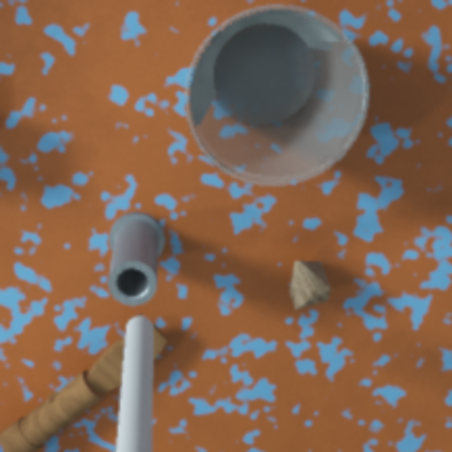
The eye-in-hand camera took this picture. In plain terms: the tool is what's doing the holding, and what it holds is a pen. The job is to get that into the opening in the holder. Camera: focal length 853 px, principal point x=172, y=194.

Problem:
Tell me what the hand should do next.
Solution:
Swing the pen's back end 4° farther from the camera, pivoting on its leading end. Move the pen 0.3 cm left and 0.6 cm closer to the camera. Then push it straight in.
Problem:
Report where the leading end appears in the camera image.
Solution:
x=140, y=315
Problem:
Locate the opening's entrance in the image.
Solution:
x=132, y=283
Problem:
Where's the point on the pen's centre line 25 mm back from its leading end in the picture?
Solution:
x=138, y=354
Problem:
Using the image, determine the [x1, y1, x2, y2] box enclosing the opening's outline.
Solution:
[116, 269, 148, 297]
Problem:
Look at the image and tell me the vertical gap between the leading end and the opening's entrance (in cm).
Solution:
0.8
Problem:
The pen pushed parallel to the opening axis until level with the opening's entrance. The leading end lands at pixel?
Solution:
x=141, y=302
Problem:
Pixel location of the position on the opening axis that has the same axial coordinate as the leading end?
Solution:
x=131, y=295
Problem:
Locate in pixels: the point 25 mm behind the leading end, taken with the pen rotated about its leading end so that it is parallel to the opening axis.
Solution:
x=137, y=359
